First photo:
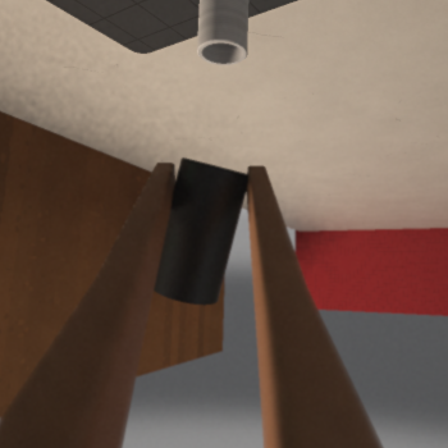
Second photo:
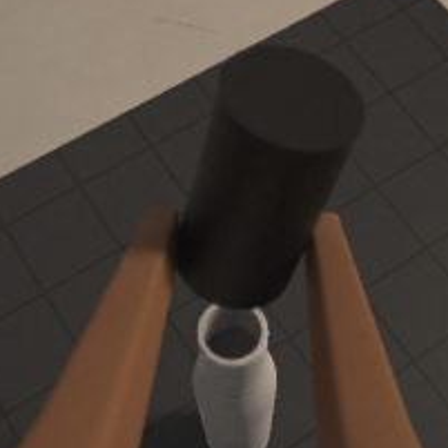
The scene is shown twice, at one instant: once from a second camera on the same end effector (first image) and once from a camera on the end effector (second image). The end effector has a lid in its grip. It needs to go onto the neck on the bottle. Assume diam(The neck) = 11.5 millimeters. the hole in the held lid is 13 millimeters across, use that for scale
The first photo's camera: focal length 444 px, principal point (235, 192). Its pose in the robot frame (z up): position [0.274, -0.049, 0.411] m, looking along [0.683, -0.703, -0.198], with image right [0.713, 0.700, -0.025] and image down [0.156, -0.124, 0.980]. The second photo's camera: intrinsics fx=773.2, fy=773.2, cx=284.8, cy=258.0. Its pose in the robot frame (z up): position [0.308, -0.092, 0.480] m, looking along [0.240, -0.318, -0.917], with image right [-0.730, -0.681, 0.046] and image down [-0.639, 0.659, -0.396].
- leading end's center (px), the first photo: (216, 166)
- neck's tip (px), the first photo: (222, 53)
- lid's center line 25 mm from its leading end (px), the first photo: (188, 275)
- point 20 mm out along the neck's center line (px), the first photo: (219, 137)
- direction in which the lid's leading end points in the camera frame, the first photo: [0.25, -0.97, -0.04]
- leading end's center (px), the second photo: (233, 261)
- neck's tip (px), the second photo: (232, 331)
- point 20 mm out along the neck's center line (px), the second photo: (229, 286)
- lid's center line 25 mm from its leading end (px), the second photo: (283, 122)
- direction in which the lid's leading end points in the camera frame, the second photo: [-0.26, 0.59, 0.77]
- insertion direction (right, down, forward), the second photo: [-0.05, 0.40, 0.92]
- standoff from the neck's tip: 26.3 mm
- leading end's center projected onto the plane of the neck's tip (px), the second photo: (235, 324)
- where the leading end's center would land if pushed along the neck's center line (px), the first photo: (220, 56)

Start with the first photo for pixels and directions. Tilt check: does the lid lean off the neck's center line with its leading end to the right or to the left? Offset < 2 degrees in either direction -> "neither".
right

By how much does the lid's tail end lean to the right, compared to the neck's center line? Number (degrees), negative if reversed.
-12.4

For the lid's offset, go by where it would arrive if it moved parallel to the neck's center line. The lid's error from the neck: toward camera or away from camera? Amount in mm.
Away from camera, 1.1 mm.

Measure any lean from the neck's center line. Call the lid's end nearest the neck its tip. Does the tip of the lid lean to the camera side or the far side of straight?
It leans to the camera side, by 14.3°.
